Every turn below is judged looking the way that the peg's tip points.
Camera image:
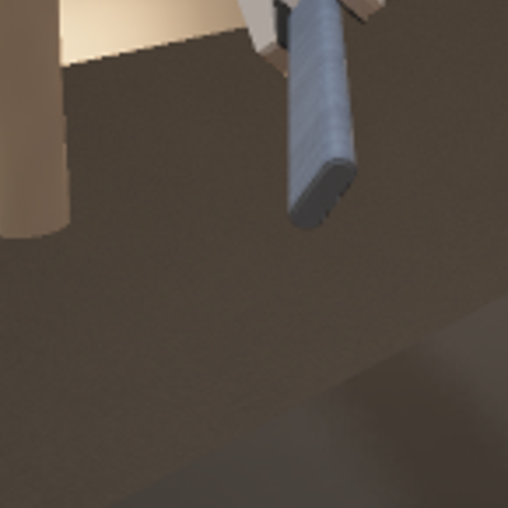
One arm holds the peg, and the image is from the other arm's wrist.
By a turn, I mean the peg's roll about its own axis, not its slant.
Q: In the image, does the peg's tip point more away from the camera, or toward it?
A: toward

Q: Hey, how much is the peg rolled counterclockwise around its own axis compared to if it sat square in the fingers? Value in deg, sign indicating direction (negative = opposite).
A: -16
